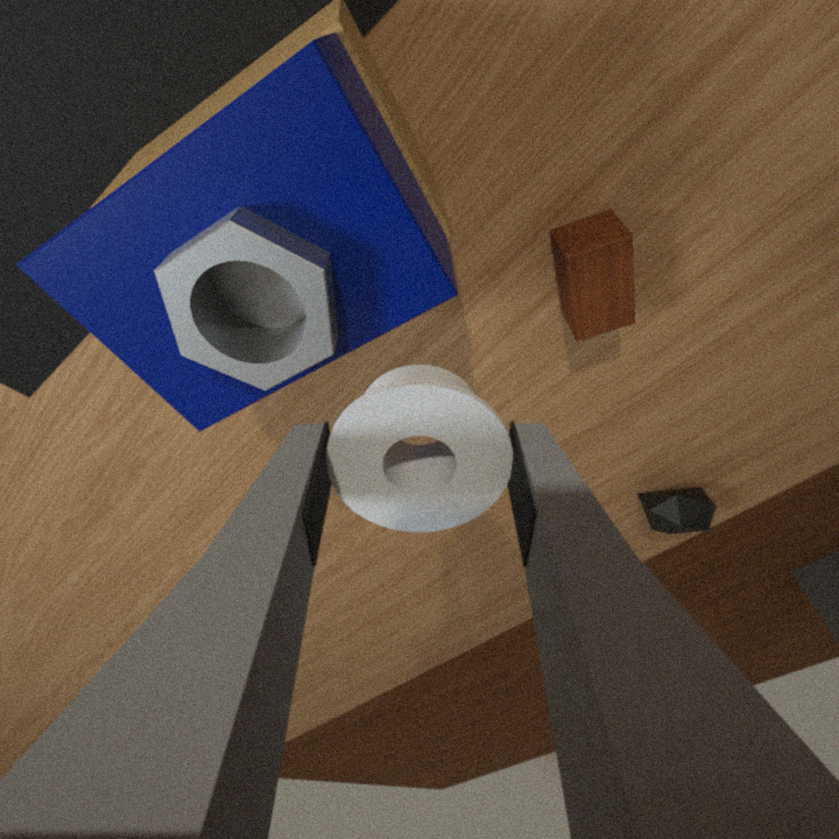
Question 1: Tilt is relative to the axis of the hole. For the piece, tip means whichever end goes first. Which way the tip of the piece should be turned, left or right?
It should be turned to the left.

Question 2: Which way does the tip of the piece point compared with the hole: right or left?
Right

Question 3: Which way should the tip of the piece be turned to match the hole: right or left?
Left

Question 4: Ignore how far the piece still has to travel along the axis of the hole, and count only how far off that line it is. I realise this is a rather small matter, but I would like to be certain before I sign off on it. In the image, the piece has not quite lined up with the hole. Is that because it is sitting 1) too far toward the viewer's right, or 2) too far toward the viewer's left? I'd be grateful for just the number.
1

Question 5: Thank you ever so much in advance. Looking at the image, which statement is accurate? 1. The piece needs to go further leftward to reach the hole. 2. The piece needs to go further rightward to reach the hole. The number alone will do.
1

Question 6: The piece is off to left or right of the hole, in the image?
Right

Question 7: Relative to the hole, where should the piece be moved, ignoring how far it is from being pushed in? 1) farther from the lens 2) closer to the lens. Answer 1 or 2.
2

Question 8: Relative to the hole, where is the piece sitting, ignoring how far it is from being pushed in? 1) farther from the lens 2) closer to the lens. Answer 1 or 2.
1

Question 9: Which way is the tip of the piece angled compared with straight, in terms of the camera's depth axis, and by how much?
Away from the camera, 4°
